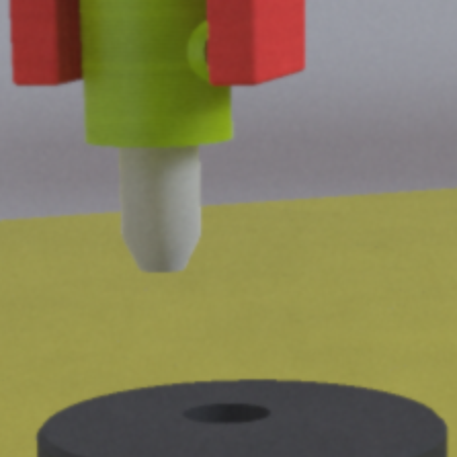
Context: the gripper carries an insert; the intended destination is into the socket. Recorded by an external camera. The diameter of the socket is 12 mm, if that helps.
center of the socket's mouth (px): (227,413)
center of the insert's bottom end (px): (162,268)
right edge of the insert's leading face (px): (184,268)
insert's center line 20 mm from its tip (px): (157,117)
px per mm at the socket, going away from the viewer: 1.7
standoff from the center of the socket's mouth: 20.1 mm
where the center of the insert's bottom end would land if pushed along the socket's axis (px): (166,416)
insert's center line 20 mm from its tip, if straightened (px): (158,117)
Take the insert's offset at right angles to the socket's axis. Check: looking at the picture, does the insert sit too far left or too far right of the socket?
Too far left
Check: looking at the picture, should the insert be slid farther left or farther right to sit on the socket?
Farther right
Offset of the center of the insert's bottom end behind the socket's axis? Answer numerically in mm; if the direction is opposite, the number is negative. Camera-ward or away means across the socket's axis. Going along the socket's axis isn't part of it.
-0.9
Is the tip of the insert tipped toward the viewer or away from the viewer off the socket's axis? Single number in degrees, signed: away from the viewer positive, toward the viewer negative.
0.1
